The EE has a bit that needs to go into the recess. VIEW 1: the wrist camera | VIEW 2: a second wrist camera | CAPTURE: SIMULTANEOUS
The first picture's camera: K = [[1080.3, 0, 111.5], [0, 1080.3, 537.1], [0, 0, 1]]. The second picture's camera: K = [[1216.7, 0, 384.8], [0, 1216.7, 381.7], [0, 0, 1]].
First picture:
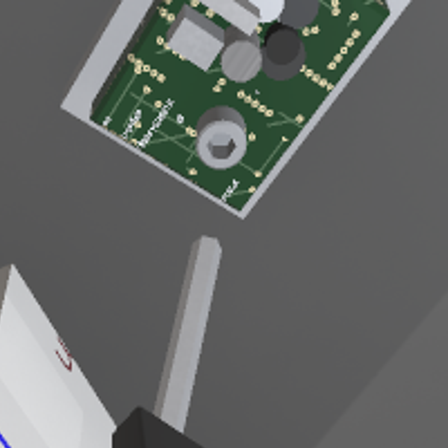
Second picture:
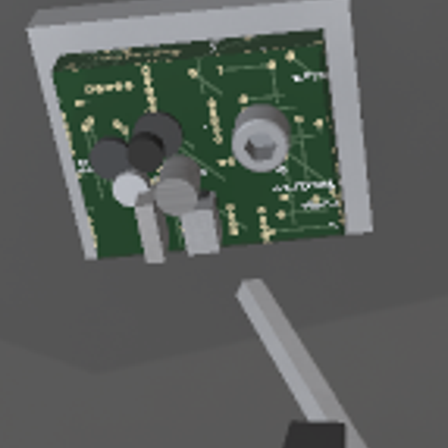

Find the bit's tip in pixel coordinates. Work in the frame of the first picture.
[207, 245]
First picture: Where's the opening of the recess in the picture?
[221, 146]
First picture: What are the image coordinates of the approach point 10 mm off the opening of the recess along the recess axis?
[222, 174]
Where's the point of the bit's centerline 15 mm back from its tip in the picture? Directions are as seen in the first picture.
[189, 327]
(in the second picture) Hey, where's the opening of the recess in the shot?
[260, 147]
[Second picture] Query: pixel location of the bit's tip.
[252, 291]
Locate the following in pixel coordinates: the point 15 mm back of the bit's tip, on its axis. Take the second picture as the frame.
[287, 350]
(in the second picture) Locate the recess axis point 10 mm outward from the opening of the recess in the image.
[257, 177]
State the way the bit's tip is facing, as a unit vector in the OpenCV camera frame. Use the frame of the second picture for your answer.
[-0.36, -0.50, 0.79]
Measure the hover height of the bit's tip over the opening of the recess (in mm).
35.6
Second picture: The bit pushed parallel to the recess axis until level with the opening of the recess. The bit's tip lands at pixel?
[263, 167]
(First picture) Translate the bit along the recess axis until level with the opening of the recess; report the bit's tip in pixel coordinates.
[205, 135]
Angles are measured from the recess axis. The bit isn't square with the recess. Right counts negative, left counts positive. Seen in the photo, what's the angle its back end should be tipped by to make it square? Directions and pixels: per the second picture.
18°
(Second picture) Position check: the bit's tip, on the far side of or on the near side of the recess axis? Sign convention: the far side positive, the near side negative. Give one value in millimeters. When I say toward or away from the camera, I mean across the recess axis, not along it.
3.2
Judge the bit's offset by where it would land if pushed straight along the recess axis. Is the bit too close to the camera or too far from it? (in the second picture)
Too far
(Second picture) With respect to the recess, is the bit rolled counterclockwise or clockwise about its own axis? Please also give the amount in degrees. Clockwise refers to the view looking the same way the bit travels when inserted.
6 degrees clockwise
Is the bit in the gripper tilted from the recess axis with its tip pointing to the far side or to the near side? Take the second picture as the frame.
Far side
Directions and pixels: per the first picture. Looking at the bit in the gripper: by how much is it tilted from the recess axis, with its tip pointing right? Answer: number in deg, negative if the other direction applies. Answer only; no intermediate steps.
10
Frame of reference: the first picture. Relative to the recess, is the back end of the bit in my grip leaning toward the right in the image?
No
